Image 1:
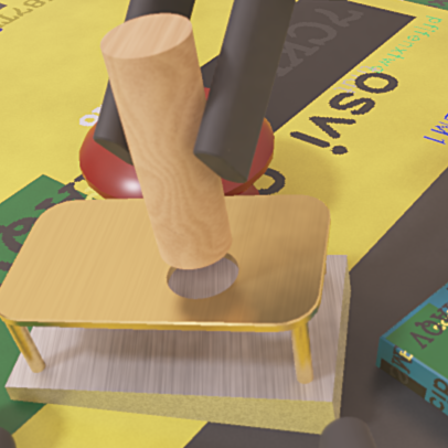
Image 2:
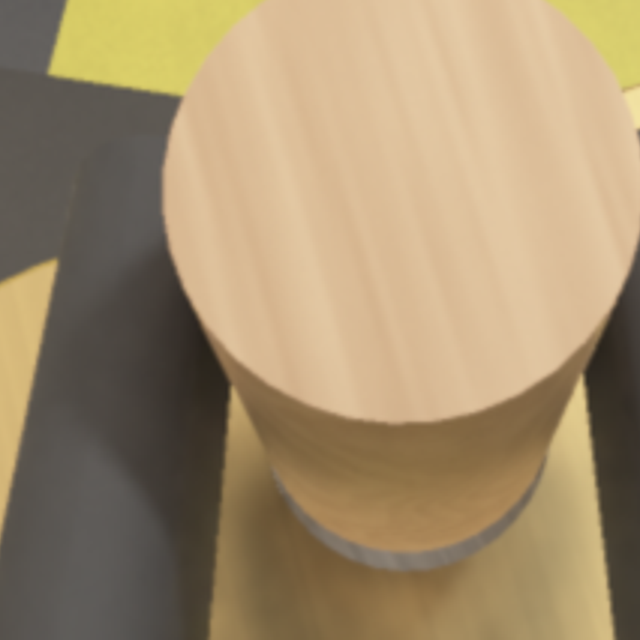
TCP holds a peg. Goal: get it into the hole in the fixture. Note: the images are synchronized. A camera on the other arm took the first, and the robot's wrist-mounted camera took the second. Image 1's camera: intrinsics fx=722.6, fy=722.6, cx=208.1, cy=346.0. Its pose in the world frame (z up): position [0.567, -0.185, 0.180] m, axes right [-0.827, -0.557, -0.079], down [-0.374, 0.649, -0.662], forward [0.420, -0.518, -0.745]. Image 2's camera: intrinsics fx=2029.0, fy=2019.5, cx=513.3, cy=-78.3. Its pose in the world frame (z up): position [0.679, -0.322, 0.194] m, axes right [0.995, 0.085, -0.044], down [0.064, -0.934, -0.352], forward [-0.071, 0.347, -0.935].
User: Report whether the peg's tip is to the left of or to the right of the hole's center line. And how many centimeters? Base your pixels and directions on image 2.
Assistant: 0.01 cm left
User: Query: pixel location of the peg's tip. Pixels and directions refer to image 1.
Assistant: [195, 244]
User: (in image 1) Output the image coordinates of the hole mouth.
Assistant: [202, 273]
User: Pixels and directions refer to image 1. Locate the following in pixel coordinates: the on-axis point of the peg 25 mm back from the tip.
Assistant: [177, 167]
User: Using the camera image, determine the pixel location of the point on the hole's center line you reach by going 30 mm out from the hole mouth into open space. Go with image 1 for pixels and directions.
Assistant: [181, 186]
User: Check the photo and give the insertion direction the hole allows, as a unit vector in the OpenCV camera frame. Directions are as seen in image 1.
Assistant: [0.17, 0.67, 0.72]
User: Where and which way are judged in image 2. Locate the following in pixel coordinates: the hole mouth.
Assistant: [409, 422]
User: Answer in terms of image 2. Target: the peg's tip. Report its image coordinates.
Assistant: [408, 399]
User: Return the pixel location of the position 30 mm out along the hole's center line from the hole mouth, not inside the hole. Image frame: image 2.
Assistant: [408, 348]
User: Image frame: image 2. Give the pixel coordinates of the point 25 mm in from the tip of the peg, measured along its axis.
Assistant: [407, 330]
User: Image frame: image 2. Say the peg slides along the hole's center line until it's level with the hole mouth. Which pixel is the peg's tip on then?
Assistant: [408, 422]
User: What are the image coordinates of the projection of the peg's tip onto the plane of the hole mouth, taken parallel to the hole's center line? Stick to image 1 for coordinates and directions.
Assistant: [202, 273]
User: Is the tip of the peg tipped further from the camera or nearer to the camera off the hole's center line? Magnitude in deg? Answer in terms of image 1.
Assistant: 0°
